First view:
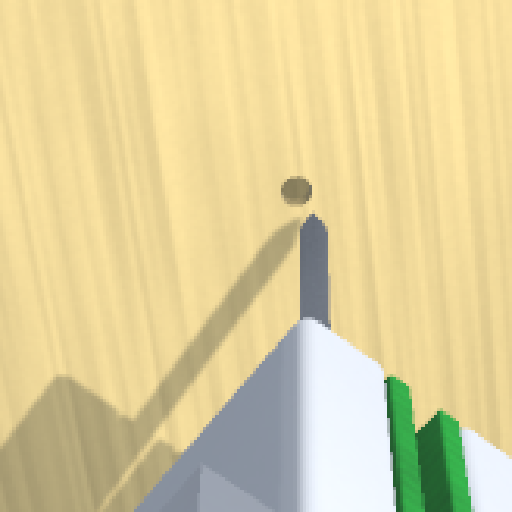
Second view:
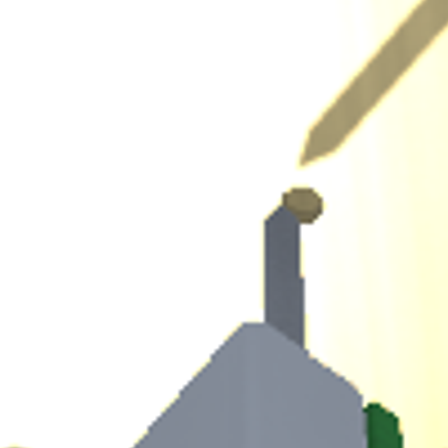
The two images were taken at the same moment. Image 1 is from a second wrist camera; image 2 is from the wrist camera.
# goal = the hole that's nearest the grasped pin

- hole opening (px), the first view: [296, 191]
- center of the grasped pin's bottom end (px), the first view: [312, 214]
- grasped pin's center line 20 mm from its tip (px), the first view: [314, 311]
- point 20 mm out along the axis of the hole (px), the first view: [319, 266]
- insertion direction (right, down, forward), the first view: [-0.11, -0.54, 0.83]
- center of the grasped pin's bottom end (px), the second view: [279, 206]
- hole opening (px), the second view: [301, 205]
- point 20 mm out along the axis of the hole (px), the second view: [276, 348]
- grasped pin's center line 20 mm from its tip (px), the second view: [285, 327]
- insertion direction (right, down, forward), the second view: [0.10, -0.63, 0.77]
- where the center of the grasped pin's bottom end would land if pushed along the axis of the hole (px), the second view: [283, 187]
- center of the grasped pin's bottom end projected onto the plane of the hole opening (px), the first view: [309, 203]
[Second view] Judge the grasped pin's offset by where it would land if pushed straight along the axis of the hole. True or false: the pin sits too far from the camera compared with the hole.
False
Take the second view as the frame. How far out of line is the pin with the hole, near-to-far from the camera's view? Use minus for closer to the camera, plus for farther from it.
-1.1 mm
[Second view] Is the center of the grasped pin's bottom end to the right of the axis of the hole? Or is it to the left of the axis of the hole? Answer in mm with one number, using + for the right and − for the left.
-1.5
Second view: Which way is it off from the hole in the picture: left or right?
Left
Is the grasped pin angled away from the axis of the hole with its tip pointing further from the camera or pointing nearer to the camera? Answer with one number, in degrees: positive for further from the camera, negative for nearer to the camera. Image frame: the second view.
6
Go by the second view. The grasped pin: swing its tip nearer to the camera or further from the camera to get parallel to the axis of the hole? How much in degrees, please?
nearer, 6°
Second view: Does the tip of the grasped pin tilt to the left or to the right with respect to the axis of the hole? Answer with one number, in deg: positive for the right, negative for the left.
-5
